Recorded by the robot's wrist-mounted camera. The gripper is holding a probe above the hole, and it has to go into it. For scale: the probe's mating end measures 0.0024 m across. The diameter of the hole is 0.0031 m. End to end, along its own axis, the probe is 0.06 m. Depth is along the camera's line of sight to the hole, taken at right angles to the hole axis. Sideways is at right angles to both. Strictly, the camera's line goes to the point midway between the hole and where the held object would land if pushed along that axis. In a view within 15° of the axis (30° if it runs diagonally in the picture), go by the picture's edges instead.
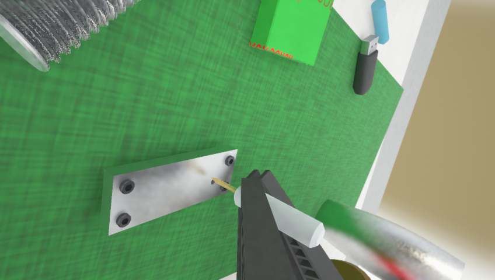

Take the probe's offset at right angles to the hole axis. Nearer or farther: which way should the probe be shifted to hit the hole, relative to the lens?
Farther

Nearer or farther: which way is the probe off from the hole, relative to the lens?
Nearer

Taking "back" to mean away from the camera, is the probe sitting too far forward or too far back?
too far forward

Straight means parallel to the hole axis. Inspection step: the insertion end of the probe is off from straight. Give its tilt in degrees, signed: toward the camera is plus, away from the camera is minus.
3°

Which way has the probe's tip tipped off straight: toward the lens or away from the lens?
Toward the lens, by 3°.

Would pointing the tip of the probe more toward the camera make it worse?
Yes

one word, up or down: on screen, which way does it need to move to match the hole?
down

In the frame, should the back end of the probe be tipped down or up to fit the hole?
down

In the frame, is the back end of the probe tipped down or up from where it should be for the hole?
up

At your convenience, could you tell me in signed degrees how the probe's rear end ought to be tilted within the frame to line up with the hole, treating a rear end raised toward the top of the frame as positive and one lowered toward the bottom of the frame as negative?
-2°
